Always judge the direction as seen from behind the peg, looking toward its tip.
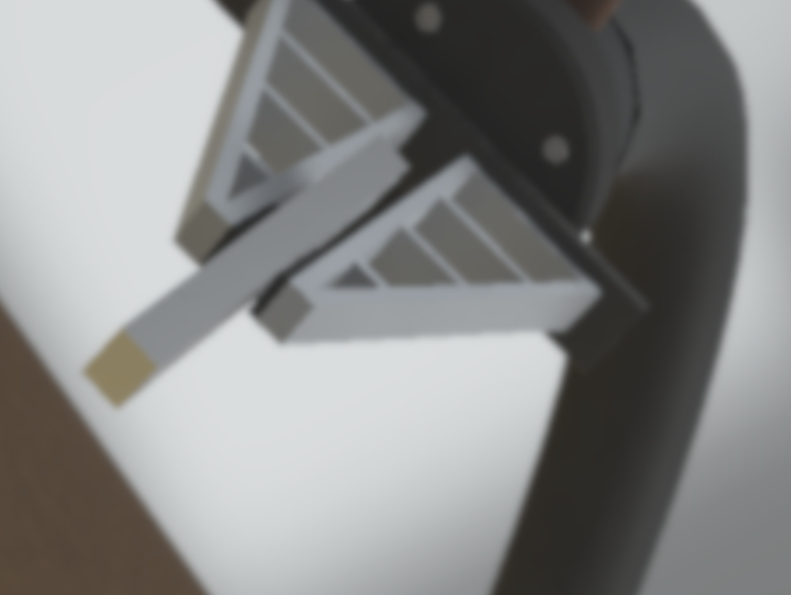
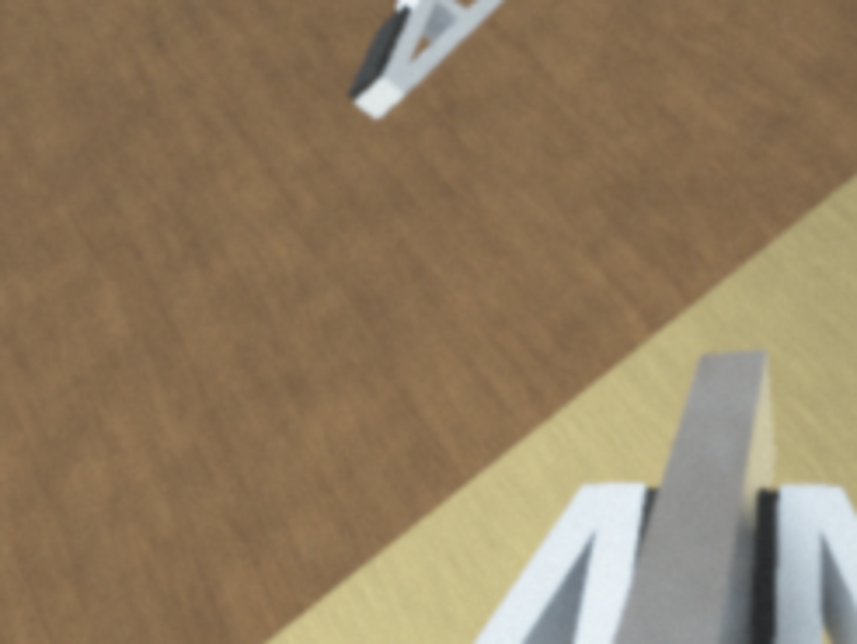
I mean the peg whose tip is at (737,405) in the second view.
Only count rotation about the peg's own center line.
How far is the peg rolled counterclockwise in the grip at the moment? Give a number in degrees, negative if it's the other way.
5
